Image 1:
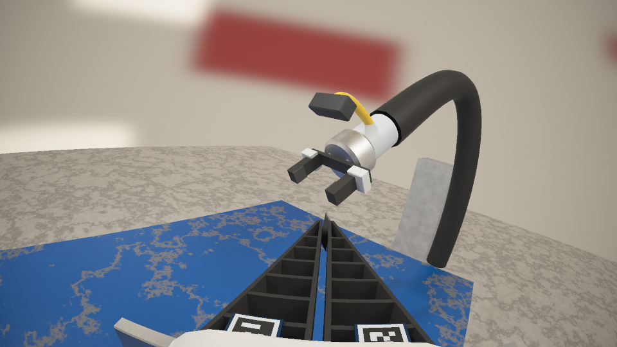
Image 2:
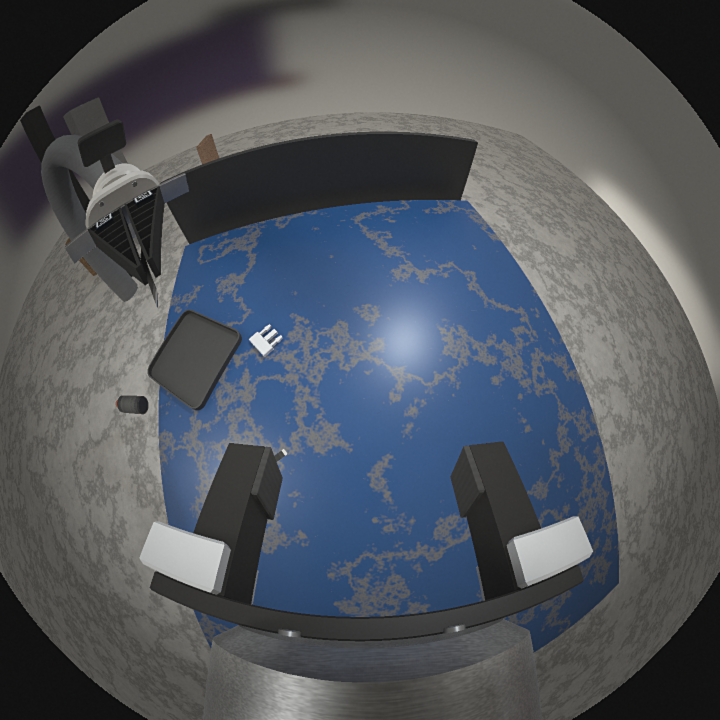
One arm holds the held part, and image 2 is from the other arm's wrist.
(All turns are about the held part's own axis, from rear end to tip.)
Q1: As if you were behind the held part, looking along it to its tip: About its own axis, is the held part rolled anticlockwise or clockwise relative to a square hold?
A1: anticlockwise
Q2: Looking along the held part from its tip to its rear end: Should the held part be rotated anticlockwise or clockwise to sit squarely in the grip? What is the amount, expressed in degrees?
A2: 28.7° anticlockwise
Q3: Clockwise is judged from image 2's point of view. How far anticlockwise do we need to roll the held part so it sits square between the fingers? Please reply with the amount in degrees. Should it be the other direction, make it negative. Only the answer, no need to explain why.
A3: +28.7
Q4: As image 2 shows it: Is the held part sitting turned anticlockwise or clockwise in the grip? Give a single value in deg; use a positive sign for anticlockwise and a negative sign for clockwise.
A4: -28.7
